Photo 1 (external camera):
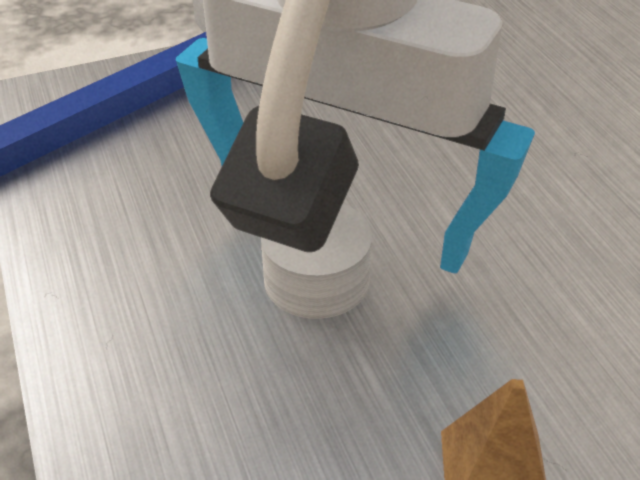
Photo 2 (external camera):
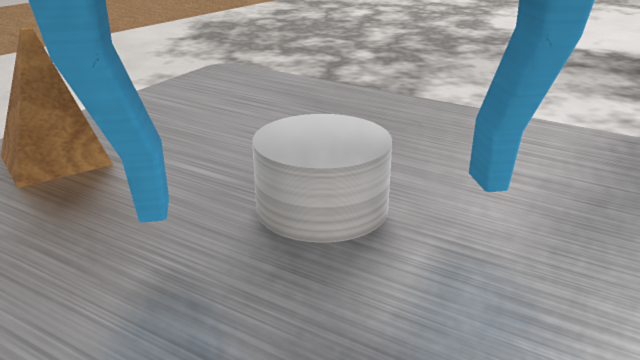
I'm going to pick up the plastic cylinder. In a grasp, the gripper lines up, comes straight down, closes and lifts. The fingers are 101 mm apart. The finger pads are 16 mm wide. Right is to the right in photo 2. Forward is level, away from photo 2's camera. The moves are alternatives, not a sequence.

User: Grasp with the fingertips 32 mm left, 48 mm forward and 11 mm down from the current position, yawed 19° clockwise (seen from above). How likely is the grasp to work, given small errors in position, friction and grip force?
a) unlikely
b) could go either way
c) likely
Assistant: a

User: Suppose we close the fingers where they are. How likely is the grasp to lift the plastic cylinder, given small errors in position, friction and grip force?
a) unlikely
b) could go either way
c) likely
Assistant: a

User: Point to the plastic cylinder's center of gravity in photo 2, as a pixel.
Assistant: [322, 173]
